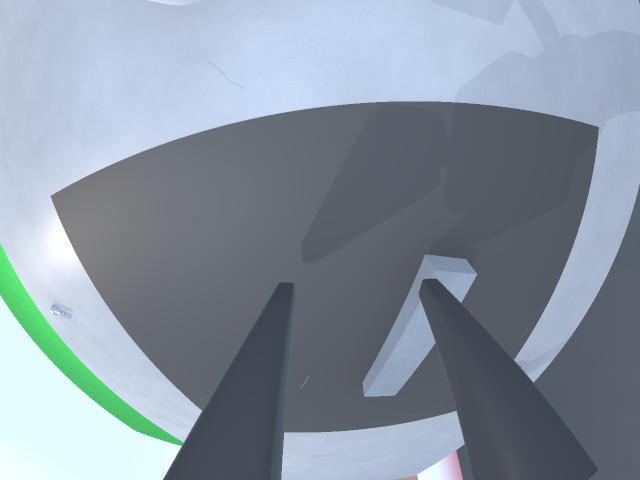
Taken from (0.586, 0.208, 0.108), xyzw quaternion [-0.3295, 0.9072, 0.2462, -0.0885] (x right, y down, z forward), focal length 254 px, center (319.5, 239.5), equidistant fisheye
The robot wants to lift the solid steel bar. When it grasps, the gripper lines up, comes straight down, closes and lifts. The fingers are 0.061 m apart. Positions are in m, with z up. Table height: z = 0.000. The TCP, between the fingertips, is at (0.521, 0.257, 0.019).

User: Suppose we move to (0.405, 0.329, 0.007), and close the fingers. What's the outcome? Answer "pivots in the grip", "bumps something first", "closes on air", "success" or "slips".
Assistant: pivots in the grip
